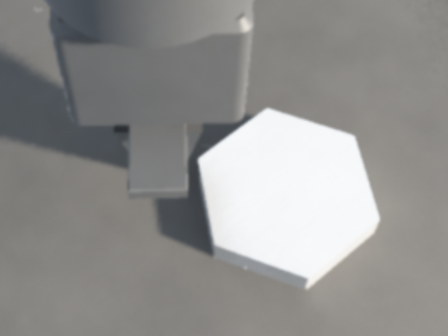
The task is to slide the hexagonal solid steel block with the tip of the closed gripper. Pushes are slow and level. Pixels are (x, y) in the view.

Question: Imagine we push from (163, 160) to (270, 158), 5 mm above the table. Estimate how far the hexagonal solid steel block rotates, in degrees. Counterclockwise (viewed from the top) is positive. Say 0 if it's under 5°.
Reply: -25
